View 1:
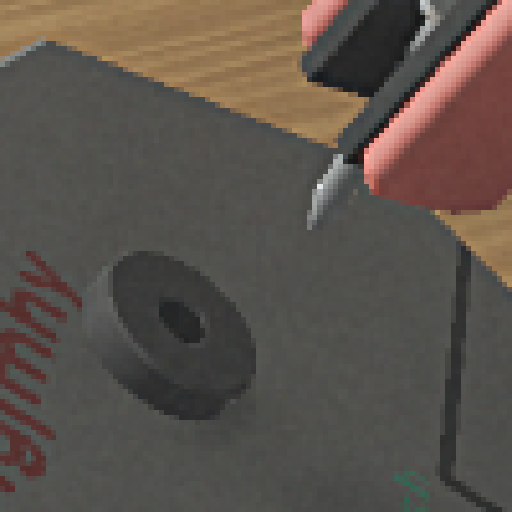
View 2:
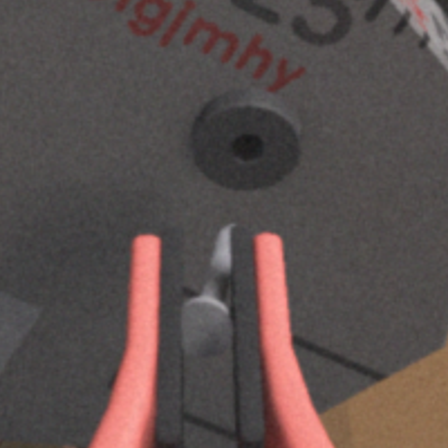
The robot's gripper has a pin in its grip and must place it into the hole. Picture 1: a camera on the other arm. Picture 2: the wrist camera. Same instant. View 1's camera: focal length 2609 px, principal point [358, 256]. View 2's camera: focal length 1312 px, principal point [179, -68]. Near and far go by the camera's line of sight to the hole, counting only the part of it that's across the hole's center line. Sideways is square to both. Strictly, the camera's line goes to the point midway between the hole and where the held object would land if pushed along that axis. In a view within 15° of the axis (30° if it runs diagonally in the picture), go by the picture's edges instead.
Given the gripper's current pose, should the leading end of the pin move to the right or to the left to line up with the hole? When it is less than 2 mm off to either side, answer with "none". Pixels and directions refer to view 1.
Left
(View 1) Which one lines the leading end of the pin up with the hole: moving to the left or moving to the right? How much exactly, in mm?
2.6 mm left
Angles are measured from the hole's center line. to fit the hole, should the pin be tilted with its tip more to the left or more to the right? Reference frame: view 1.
left
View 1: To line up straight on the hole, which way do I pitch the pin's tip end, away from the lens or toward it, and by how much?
Toward the lens, 18.5°
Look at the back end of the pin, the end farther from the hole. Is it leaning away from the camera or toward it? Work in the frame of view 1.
Toward it
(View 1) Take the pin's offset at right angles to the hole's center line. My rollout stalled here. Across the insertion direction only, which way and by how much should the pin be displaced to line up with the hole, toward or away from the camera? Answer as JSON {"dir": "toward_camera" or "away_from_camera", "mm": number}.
{"dir": "away_from_camera", "mm": 0.7}
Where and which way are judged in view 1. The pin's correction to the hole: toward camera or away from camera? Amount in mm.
Away from camera, 0.7 mm.
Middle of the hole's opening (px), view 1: [183, 319]
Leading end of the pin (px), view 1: [310, 230]
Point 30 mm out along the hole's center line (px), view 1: [411, 68]
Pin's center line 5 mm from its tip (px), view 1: [335, 193]
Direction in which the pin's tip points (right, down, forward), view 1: [-0.38, 0.55, 0.74]
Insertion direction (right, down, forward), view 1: [-0.60, 0.63, 0.50]
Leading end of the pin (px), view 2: [232, 225]
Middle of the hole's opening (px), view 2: [247, 149]
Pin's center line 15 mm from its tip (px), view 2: [218, 275]
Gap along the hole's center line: 14.3 mm
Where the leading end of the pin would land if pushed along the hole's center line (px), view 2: [229, 156]
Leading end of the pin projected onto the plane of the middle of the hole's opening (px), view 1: [204, 345]
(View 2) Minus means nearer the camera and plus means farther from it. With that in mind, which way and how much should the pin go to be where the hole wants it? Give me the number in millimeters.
-1.1 mm
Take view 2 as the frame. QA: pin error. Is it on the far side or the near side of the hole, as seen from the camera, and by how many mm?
Far side, 1.1 mm
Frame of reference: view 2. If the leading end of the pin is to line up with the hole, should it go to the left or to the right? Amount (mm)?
2.5 mm right
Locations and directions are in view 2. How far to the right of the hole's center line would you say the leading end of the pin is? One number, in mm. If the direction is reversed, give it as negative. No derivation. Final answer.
-2.5
